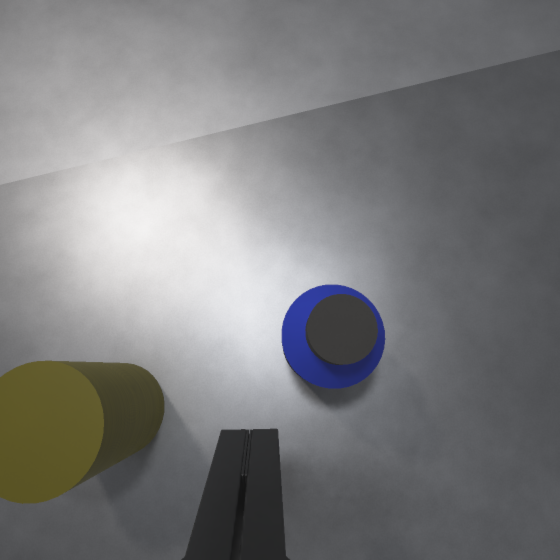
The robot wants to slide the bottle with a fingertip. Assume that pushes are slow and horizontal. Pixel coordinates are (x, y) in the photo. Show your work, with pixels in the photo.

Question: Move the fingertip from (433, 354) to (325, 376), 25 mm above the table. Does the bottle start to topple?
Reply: Center of mass: (326, 339)
The push is 25 mm up, and the edge of the base is 25 mm past the center of mass.
Tipping takes table friction over about 1.0, and most tables have less.
Answer: No
